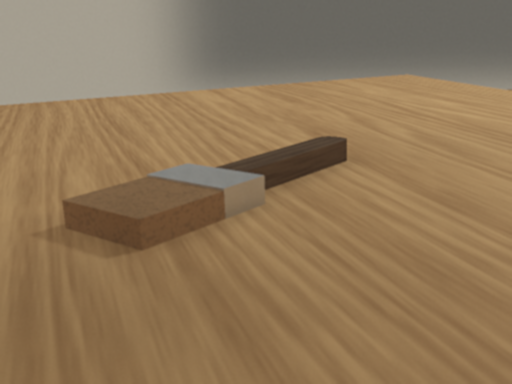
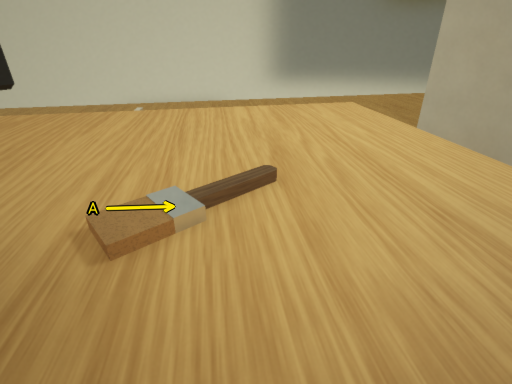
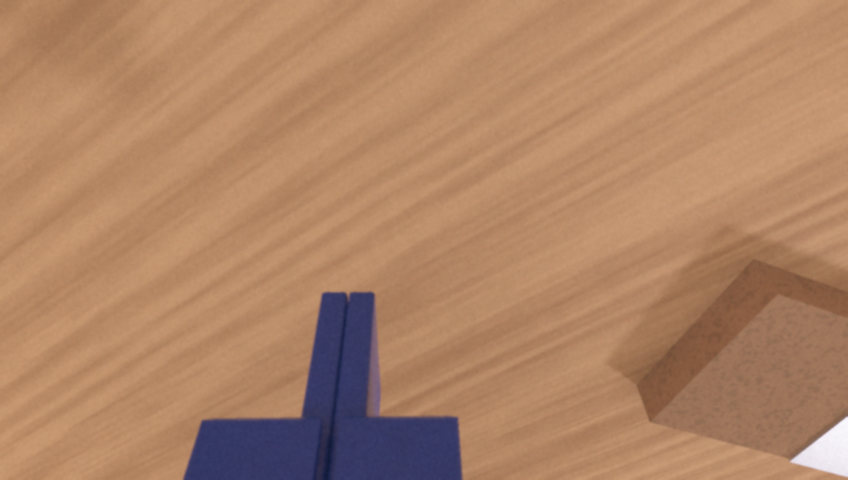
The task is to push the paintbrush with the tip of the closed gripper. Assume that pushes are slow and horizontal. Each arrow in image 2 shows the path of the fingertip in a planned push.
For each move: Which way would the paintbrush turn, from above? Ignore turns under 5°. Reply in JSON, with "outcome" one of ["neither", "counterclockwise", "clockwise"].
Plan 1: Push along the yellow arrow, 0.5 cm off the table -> {"outcome": "counterclockwise"}
